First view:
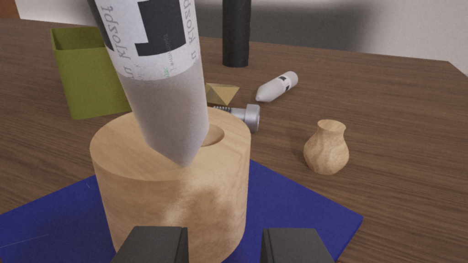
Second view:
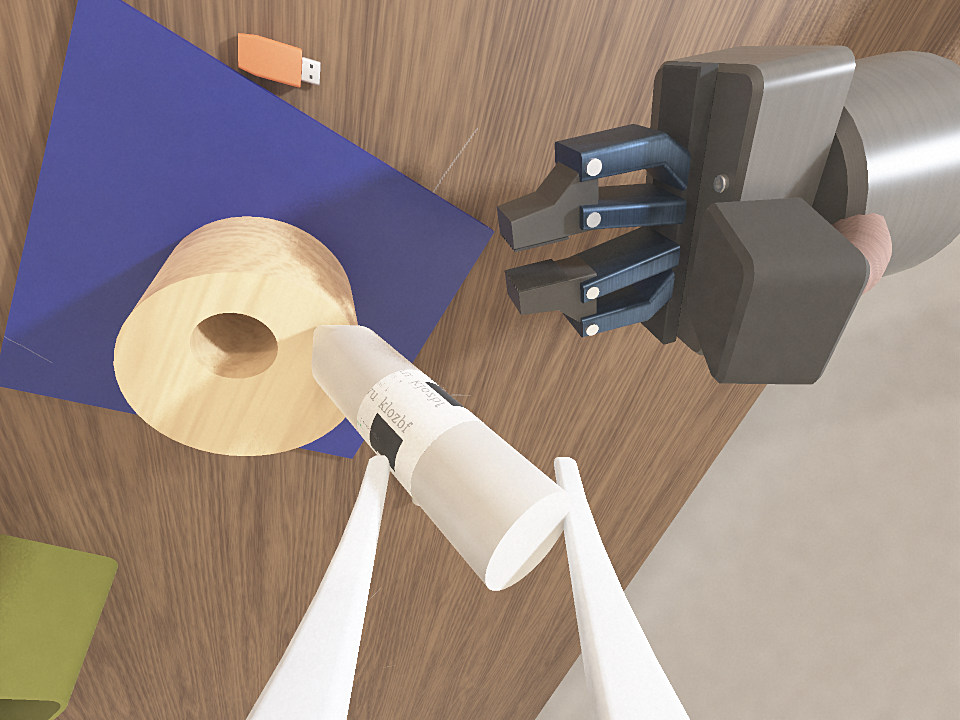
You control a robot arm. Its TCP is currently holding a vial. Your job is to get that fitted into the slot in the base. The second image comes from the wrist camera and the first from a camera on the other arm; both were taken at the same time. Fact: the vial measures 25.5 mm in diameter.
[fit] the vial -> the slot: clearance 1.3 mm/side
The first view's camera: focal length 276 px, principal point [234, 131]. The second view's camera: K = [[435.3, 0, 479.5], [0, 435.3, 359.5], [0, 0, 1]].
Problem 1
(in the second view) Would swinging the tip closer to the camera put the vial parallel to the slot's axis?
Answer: yes

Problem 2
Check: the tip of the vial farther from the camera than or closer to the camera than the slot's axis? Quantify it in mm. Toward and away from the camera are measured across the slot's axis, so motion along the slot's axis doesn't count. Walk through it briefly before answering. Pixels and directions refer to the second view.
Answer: The second view: tip at [321, 332], slot at [235, 347]
The first view: tip at [185, 161], slot at [199, 134]
Let g be the gap along the axis, d the offset away from the second view's camera, and s the offset to the right in the second view
s ≈ 28.4 mm
In the second view it looks -11.5 mm out along the axis: 0.54 g + 0.84 d - 0.12 s = -11.5
In the first view it looks -12.1 mm out along the axis: 0.88 g + 0.26 d - 0.39 s = -12.1
Solving: g = 2.1 mm, d = -11.0 mm
So: 11.0 mm closer

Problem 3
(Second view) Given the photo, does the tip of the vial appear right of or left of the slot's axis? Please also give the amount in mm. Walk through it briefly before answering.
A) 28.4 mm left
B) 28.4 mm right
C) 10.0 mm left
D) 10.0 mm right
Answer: Tip at [321, 332], slot at [235, 347]
Gap along the axis ≈ 2.2 mm
Pushed straight in, it lands at [321, 330]
Its miss has a component of 84.2 px right
Scale that way ≈ 2.96 px/mm
Offset = 84.2 / 2.96 = 28.4 mm
So: B

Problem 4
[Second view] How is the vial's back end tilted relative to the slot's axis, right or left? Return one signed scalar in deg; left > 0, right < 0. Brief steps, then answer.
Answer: Tip at [321, 332]
50 mm back along its center line: [388, 398]
If it were straight, that would be at [326, 419]
The difference has a component of 59.0 px right
At about 3.47 px/mm, that's 59.0 / 3.47 = 17.0 mm
Its back end leans asin(17.0 / 50) = 20° that way, so its tip points left
So: -20

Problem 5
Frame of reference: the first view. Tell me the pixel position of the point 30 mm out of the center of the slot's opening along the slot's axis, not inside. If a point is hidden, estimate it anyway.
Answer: [197, 81]

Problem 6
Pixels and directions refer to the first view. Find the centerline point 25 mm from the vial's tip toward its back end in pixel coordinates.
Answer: [175, 123]

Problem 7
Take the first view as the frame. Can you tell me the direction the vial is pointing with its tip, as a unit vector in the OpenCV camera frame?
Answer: [0.02, 0.66, 0.75]

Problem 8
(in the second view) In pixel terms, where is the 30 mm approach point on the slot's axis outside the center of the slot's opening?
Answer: [223, 397]

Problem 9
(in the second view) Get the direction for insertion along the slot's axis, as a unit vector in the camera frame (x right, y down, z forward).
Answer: [-0.31, -0.55, 0.78]

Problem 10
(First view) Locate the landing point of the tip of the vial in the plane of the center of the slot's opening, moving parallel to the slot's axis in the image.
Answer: [185, 165]

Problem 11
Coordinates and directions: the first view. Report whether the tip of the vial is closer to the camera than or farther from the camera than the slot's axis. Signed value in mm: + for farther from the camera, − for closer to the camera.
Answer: -29.5

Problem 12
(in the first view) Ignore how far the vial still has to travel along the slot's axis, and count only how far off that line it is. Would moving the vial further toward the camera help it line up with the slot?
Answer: No
